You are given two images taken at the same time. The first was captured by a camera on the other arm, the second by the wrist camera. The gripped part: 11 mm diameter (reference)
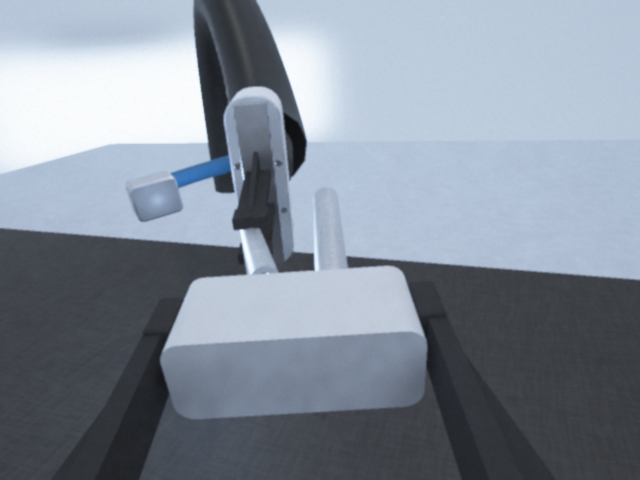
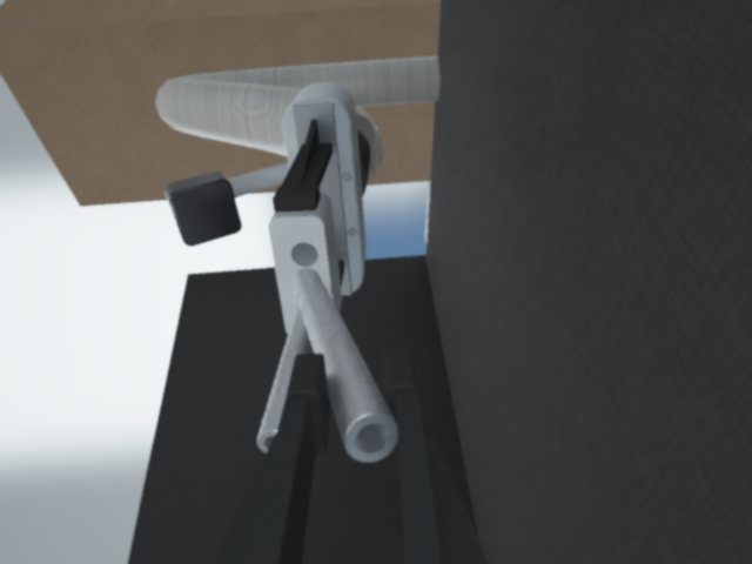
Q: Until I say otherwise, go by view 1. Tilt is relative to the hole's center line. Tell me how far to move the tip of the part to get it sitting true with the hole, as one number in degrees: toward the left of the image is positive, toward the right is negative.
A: 7°
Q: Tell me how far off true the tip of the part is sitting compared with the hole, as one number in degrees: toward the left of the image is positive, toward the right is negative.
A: -7°
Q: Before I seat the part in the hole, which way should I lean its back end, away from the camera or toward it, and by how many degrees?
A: Toward the camera, by 19 degrees.
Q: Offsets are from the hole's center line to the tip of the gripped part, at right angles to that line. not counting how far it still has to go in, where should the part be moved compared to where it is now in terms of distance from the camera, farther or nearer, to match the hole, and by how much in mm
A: nearer, 4 mm
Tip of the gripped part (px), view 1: (264, 282)
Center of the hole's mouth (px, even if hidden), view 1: (255, 313)
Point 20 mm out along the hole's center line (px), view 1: (261, 276)
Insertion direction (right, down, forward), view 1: [0.02, 0.47, -0.88]
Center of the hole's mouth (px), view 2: (304, 254)
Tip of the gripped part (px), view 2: (306, 281)
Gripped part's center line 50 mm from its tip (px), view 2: (326, 328)
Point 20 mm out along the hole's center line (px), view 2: (297, 277)
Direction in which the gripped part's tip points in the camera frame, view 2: [-0.24, -0.28, 0.93]
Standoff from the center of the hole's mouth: 2.3 cm
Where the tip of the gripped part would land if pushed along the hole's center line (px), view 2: (314, 255)
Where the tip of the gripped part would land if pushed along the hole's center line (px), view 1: (258, 324)
